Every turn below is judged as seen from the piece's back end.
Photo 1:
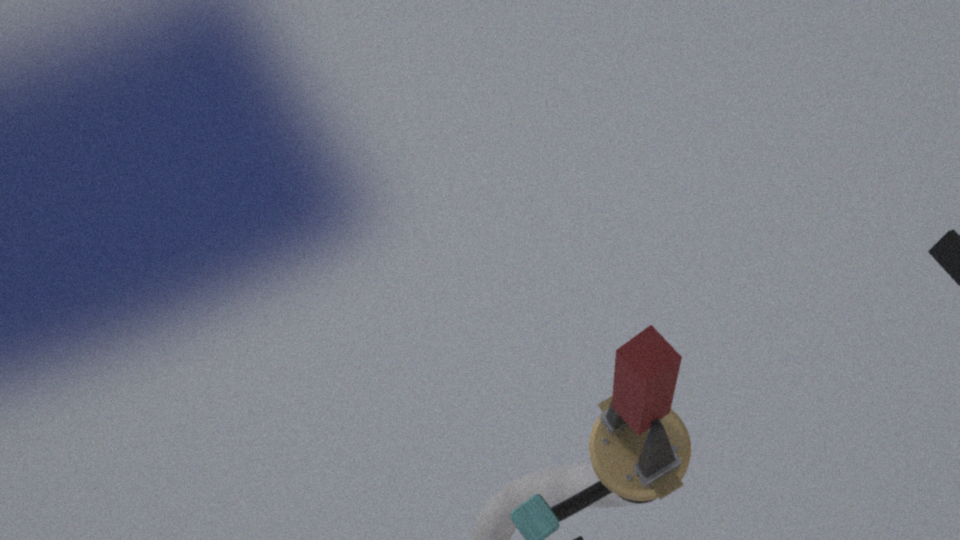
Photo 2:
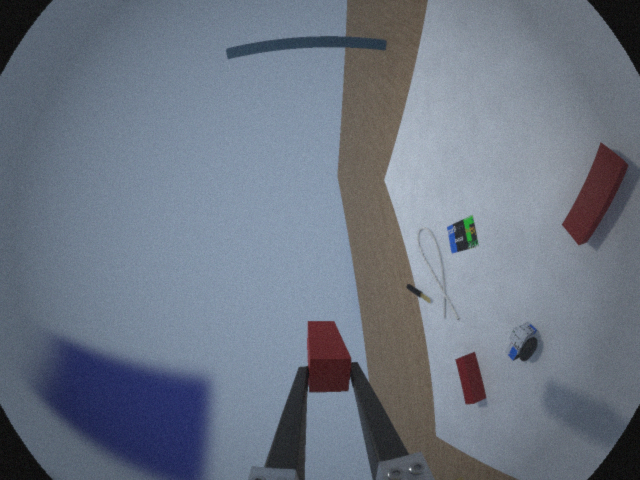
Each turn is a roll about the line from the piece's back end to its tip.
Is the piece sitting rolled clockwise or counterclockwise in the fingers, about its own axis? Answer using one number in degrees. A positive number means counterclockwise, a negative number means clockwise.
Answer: -6.9
